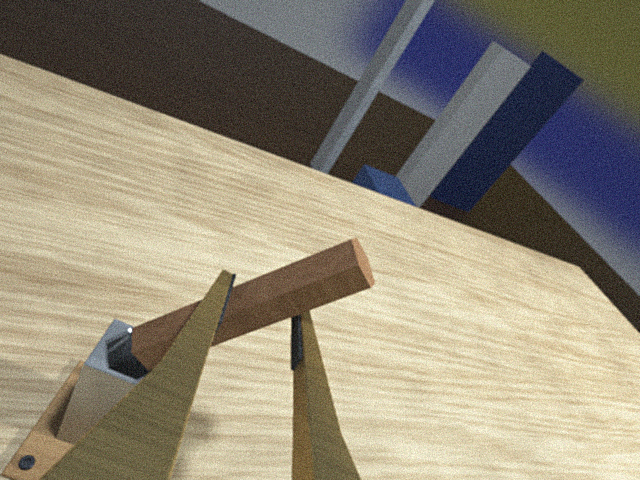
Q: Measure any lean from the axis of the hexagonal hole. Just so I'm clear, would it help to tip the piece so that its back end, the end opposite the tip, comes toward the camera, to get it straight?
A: Yes
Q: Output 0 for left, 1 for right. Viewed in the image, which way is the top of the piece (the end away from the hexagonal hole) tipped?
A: 1
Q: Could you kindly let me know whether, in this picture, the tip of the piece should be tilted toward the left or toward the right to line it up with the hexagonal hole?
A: The tip should be tilted toward the right.
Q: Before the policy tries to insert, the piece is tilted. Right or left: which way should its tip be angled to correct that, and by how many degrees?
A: Right, 34.5 degrees
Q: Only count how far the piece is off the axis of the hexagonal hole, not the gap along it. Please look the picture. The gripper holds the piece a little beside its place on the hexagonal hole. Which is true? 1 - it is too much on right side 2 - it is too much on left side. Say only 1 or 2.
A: 1
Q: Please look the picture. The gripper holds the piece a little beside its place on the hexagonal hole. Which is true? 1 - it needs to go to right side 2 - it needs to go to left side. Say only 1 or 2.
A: 2
